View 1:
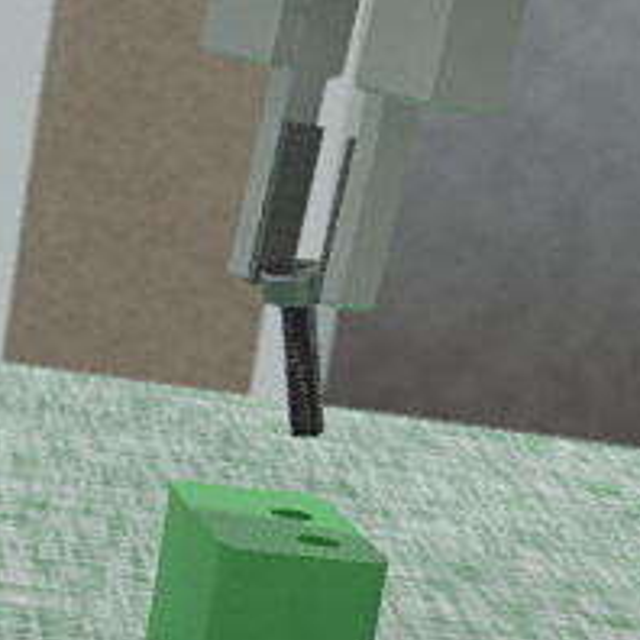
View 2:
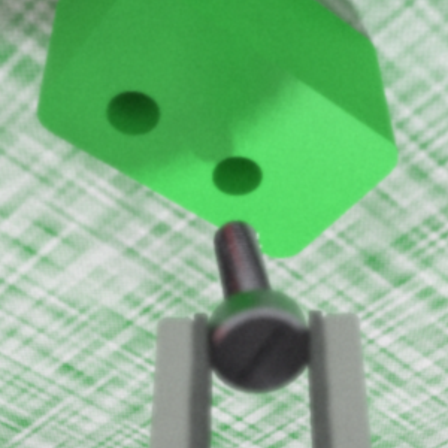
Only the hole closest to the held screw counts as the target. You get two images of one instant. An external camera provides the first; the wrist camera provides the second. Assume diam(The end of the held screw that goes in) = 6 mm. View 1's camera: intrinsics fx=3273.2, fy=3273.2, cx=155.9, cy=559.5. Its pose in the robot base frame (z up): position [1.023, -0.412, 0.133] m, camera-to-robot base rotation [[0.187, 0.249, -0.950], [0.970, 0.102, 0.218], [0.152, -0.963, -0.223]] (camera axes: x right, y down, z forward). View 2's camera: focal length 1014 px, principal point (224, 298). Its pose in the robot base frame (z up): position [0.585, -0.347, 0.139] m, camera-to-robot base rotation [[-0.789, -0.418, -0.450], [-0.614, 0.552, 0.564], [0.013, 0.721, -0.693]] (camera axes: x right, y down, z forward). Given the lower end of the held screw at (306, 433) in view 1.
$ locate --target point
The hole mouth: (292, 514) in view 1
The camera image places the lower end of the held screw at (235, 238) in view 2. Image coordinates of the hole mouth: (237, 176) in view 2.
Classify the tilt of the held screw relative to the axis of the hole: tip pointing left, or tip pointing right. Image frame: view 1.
Right
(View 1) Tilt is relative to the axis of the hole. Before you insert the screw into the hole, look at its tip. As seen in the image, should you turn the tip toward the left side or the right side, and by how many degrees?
The left side, 13 degrees
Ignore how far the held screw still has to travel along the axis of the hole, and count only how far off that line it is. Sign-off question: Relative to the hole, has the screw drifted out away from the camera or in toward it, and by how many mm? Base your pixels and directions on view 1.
In toward the camera, 0.7 mm
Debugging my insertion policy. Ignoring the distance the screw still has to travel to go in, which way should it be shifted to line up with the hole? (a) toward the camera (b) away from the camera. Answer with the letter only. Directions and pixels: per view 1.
b
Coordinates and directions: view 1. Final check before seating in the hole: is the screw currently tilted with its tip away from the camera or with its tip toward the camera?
It is tilted with its tip 9° away from the camera.
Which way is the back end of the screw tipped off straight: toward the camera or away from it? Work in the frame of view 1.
The back end is tipped toward the camera.
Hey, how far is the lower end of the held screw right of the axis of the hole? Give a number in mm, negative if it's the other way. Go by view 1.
+0.2
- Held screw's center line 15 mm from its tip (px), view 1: (300, 343)
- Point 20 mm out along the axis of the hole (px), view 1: (312, 393)
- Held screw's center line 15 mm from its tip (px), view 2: (248, 296)
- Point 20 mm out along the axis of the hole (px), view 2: (240, 275)
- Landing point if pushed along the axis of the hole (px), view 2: (233, 173)
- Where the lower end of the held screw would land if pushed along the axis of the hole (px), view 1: (293, 515)
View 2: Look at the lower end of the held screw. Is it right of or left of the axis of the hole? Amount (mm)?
0.5 mm left
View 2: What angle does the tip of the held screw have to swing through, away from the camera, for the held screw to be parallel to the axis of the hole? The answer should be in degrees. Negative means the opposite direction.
-15
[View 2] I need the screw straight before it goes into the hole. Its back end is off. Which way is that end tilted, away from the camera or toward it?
Toward the camera.
